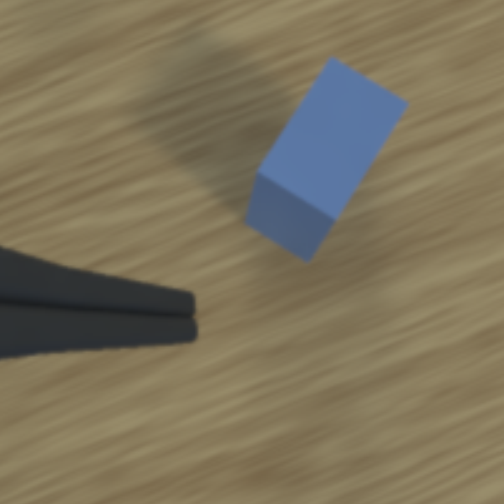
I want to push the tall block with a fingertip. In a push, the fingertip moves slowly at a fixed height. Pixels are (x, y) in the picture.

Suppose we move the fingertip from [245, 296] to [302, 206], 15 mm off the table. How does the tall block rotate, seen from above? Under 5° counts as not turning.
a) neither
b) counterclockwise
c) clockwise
a
